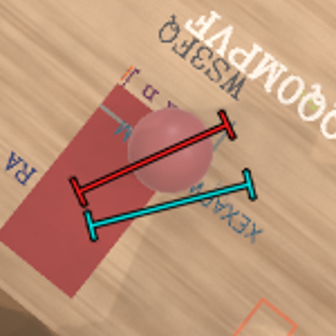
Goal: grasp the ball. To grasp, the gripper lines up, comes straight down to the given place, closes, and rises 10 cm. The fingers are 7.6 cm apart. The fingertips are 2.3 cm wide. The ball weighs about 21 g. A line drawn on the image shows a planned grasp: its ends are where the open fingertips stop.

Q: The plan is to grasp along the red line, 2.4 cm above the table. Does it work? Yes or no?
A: Yes
